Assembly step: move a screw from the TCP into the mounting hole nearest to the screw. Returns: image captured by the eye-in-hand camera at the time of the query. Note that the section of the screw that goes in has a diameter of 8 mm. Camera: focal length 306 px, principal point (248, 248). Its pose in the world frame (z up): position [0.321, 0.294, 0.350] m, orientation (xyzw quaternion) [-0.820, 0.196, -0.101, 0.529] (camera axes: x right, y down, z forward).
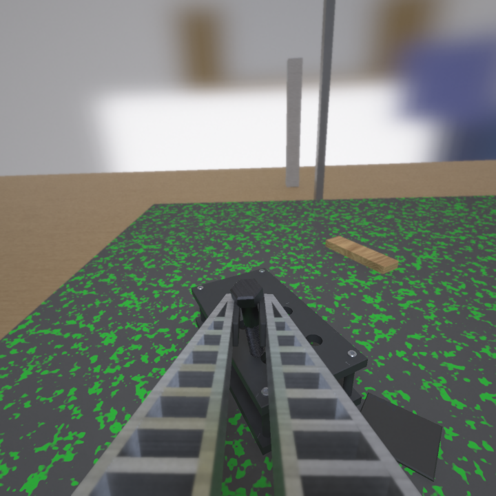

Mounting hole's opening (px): (269, 357)
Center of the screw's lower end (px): (257, 351)
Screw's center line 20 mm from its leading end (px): (252, 326)
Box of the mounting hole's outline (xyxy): [260, 351, 278, 364]
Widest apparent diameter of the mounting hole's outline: 18 px
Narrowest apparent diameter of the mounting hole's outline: 13 px
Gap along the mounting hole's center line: 2 mm
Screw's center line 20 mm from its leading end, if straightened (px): (255, 320)
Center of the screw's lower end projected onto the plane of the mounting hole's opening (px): (257, 354)
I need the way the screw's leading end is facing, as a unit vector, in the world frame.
[0.16, 0.14, -0.98]
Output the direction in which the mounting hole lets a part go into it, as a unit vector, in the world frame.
[0.00, 0.00, -1.00]
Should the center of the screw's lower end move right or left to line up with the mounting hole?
Right
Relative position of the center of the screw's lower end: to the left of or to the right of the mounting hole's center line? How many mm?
6 mm left
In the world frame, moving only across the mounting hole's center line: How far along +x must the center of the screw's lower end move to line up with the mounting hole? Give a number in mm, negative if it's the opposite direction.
5
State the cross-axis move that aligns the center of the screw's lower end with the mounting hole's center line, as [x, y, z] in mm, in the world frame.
[4.5, -5.2, 0.0]
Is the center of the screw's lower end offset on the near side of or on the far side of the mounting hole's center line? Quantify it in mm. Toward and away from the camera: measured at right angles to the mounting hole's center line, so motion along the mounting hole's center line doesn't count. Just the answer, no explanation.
3 mm to the far side
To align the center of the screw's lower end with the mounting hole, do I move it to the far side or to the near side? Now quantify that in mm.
3 mm to the near side
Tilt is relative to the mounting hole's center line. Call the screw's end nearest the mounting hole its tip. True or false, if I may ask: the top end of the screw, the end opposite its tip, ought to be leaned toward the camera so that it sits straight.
False
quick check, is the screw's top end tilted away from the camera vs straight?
no
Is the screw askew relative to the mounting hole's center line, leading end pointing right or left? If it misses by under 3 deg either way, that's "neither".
Right
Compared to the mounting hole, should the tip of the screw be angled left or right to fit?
Left.
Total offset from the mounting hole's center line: 7 mm
